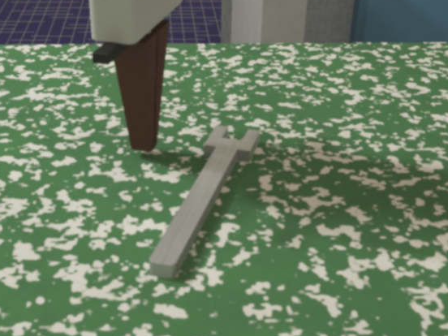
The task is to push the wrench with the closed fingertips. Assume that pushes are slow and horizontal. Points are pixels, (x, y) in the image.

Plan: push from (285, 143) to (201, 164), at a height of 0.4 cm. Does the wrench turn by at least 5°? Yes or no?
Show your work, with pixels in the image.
In the image, it goes mostly left.
The center of mass is at (208, 185).
The push's line passes above the center of mass.
Pushing left, above the center of mass, turns it counterclockwise.
Answer: Yes
